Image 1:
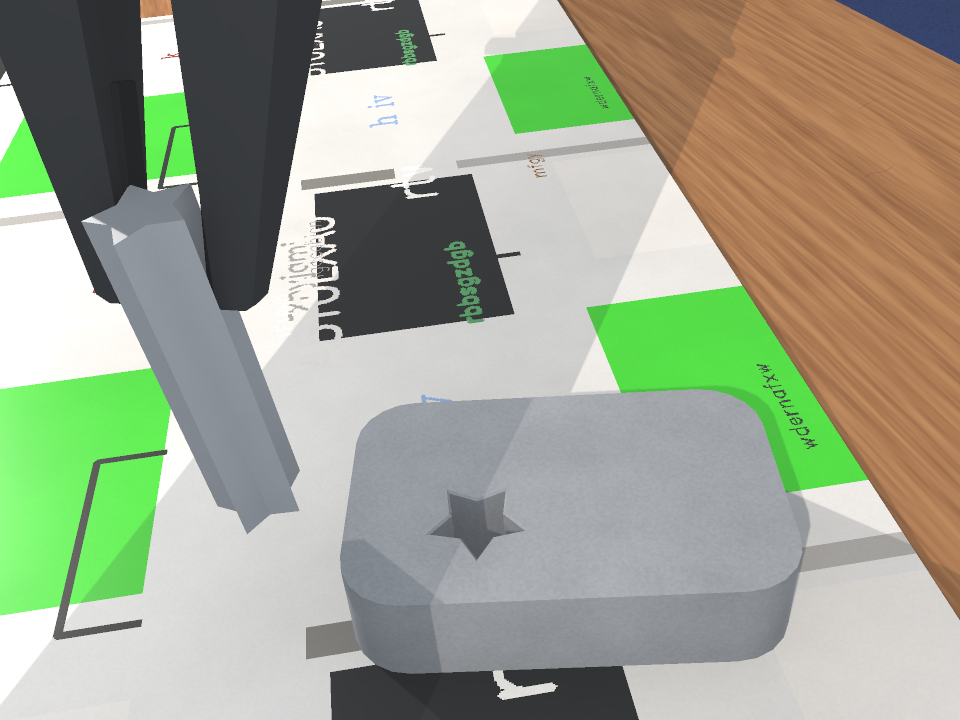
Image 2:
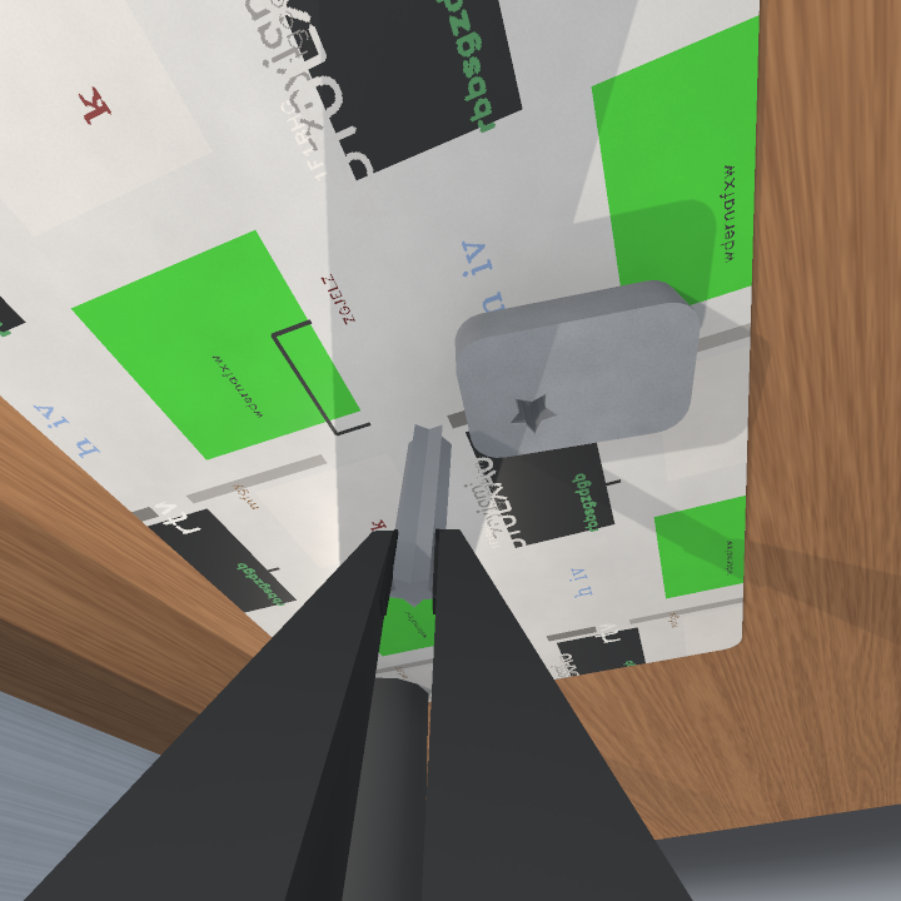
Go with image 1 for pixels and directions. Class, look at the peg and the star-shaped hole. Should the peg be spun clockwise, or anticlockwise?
anticlockwise
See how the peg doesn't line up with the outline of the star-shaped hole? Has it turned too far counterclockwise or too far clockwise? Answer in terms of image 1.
clockwise
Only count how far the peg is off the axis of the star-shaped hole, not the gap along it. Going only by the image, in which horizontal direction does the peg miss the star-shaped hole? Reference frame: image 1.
Leftward
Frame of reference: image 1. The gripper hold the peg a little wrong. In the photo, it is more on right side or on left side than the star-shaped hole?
Left side
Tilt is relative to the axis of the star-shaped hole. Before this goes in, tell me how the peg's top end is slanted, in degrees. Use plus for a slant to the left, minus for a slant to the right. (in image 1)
+5°
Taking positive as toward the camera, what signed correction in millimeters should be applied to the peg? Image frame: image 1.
+10.9 mm
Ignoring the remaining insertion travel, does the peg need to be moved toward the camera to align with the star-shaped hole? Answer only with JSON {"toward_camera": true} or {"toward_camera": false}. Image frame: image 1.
{"toward_camera": true}
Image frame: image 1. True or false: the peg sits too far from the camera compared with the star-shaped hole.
True
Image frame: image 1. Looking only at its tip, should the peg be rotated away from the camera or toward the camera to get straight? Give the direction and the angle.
Toward the camera, 3°
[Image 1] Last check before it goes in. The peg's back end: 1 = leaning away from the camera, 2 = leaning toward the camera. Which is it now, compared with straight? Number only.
2
